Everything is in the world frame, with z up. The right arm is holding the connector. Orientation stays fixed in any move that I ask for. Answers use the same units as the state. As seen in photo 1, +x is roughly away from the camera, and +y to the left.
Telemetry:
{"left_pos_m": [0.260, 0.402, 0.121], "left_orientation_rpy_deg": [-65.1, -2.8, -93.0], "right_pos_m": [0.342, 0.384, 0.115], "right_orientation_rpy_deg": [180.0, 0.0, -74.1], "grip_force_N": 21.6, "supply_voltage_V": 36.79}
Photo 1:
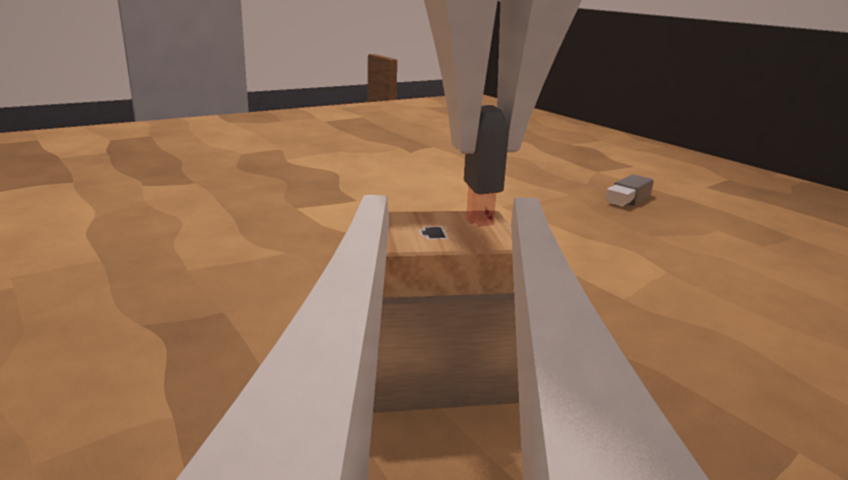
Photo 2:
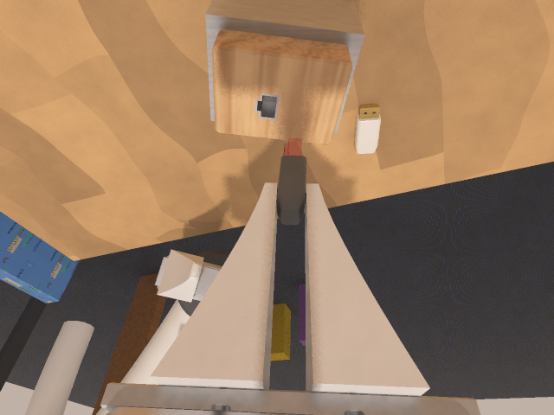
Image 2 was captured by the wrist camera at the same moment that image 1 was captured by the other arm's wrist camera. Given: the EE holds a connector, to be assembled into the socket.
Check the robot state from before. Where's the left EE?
[0.260, 0.402, 0.121]

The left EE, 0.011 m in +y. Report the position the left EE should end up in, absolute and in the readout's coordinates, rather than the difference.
[0.260, 0.413, 0.121]

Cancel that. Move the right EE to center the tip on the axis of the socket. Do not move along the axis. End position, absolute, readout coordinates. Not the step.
[0.354, 0.402, 0.115]
